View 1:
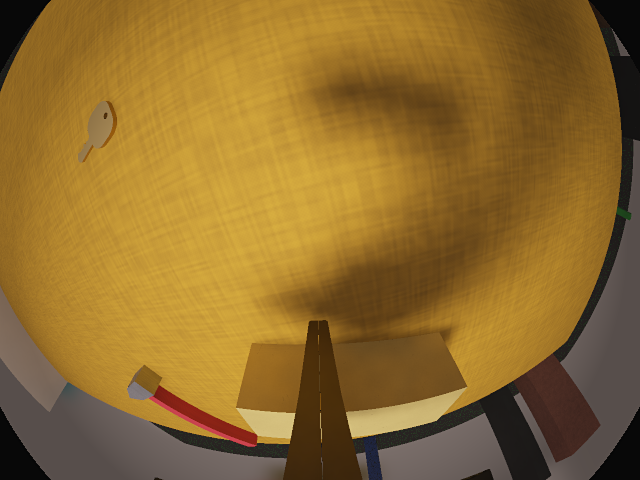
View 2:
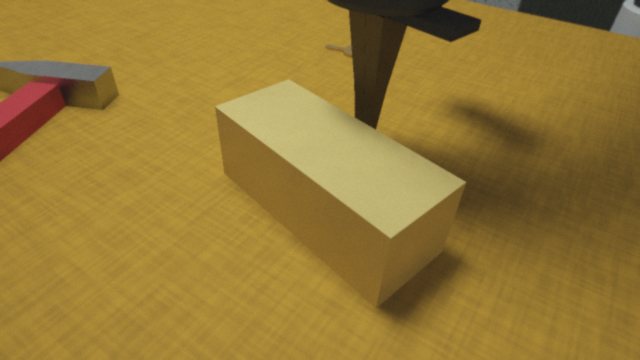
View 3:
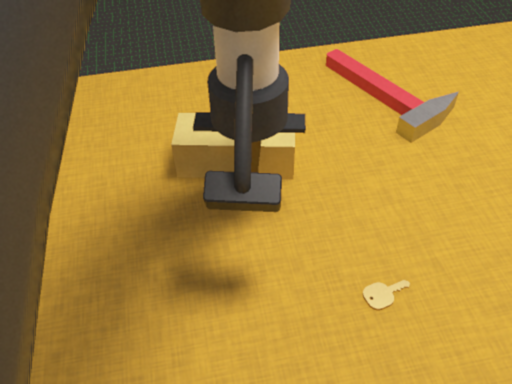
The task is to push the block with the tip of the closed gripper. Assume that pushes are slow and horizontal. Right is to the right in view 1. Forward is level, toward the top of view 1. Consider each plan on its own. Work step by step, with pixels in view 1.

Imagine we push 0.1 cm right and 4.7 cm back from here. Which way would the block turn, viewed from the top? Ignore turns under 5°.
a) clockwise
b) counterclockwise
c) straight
Center of mass: [351, 393]
Path: [318, 322] to [319, 368]
Looking along the push, its line passes 2.1 cm right of the center of mass.
Pushing on the right turns it counterclockwise.
Answer: b

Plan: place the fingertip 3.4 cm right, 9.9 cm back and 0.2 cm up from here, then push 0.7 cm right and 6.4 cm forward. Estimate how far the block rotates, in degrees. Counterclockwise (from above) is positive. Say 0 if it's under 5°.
Center of mass: [351, 393]
Path: [357, 398] to [379, 356]
Looking along the push, its line passes 1.7 cm right of the center of mass.
Pushing on the right turns it counterclockwise.
Answer: 33

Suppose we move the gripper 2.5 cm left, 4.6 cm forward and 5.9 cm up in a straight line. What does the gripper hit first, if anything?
Path of the gripper's tip: [318, 322] to [222, 353]
Height above the table: 0.7 cm to 6.5 cm
Nothing is in the way.
Answer: Nothing

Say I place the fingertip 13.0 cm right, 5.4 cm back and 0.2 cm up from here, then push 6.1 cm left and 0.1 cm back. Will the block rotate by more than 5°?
Center of mass: [351, 393]
Path: [472, 352] to [410, 367]
Looking along the push, its line passes 0.1 cm left of the center of mass.
That leaves almost no lever to turn it.
Answer: No

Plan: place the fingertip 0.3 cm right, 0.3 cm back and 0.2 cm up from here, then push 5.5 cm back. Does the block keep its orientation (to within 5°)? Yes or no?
Center of mass: [351, 393]
Path: [323, 329] to [322, 378]
Looking along the push, its line passes 1.9 cm right of the center of mass.
Pushing on the right turns it counterclockwise.
Answer: No

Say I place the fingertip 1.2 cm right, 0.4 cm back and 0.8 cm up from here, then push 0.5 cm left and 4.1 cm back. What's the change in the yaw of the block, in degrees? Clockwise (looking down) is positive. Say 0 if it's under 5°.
Center of mass: [351, 393]
Path: [340, 337] to [329, 376]
Looking along the push, its line passes 1.6 cm right of the center of mass.
Pushing on the right turns it counterclockwise.
Answer: -12
